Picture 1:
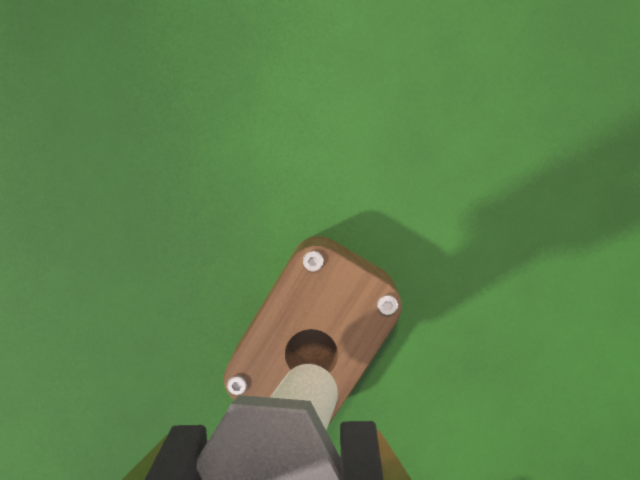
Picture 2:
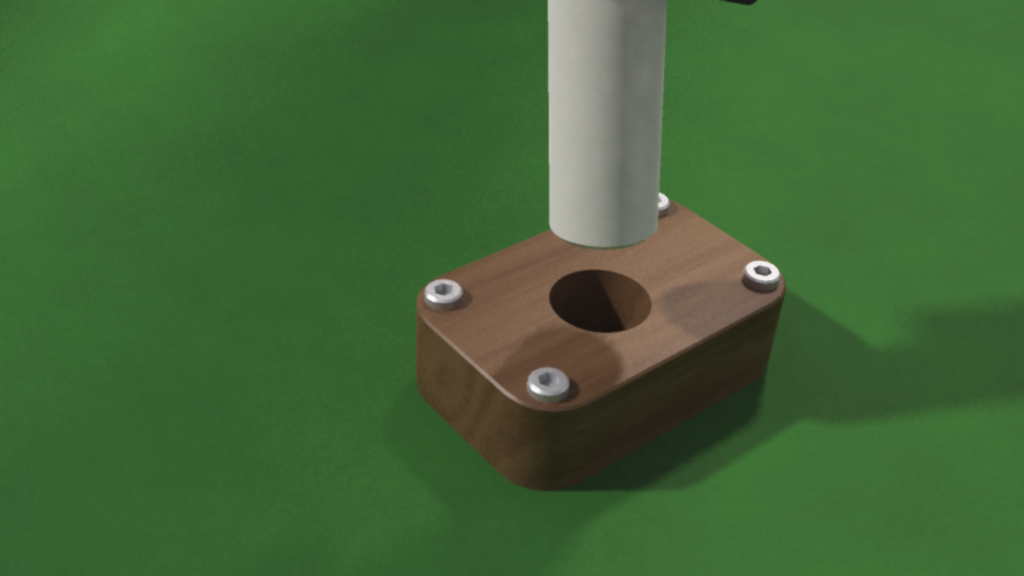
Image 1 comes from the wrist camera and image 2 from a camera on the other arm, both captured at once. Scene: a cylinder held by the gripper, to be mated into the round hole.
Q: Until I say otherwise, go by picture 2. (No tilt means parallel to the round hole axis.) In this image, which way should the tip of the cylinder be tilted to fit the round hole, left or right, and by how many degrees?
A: Left, 5 degrees

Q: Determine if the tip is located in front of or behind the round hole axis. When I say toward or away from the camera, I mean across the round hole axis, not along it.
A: In front

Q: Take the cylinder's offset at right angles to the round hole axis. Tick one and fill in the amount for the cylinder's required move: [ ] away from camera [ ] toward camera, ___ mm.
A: Away from camera, 4.1 mm

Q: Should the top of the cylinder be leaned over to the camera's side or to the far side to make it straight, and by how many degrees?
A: To the camera's side, 9 degrees.

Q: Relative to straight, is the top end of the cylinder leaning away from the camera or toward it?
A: It leans 9 degrees away from the camera.

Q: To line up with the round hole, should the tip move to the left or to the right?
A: Right

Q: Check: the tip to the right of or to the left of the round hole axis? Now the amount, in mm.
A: 0.8 mm left
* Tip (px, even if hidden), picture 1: [309, 391]
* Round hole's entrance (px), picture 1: [311, 354]
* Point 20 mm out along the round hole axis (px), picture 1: [308, 383]
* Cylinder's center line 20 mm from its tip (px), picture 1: [295, 417]
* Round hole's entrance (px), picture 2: [600, 300]
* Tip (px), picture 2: [603, 229]
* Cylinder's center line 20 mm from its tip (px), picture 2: [605, 97]
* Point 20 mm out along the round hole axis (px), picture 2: [613, 193]
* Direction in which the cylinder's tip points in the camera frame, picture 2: [0.02, 0.89, 0.46]
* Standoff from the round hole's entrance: 16.2 mm
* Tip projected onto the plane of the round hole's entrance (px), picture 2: [593, 315]
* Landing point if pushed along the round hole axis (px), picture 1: [312, 367]

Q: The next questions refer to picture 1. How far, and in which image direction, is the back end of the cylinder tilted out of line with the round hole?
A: 8° to the left
